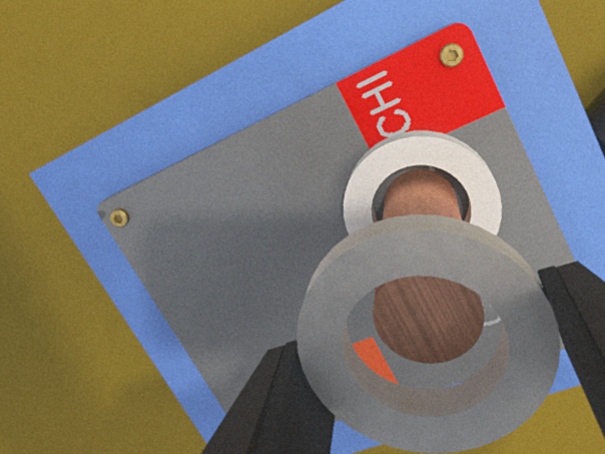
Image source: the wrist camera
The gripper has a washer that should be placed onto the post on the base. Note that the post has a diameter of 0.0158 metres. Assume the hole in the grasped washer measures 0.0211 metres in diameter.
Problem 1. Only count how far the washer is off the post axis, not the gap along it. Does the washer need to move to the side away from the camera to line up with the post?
Yes
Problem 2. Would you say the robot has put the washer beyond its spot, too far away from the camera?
No
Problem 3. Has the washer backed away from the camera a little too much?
No
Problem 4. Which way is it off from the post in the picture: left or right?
Left
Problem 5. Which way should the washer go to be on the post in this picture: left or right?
right
